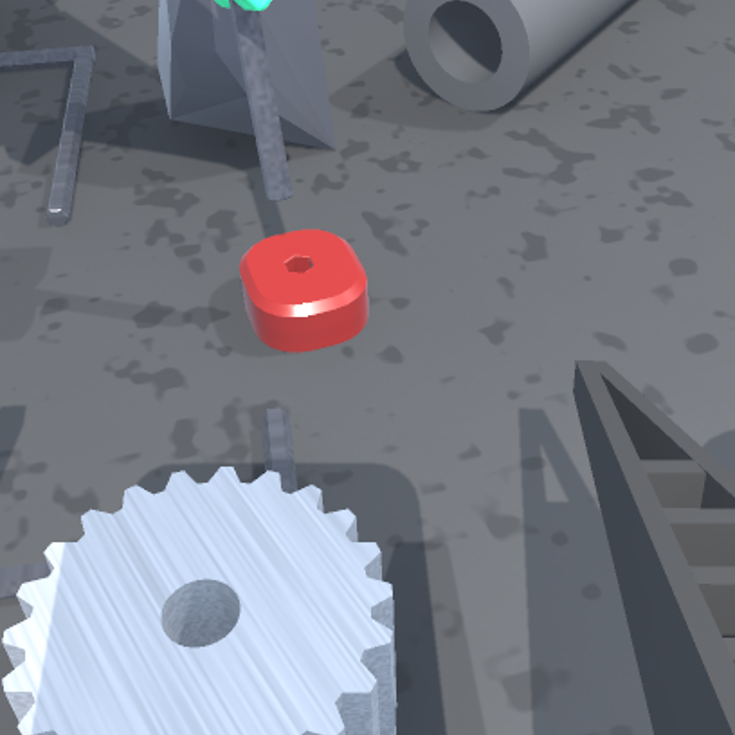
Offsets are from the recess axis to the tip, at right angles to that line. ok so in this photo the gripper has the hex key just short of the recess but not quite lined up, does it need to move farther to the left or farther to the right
farther to the right
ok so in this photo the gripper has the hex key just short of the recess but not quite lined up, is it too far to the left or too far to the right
too far to the left
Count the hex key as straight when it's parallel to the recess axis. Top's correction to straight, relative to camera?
20° toward the camera.
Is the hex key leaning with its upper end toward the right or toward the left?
Its upper end is leaning toward the left.
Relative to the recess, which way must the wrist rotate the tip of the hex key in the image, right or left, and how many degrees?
Left, 5 degrees
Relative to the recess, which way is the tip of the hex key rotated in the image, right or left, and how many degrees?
Right, 5 degrees
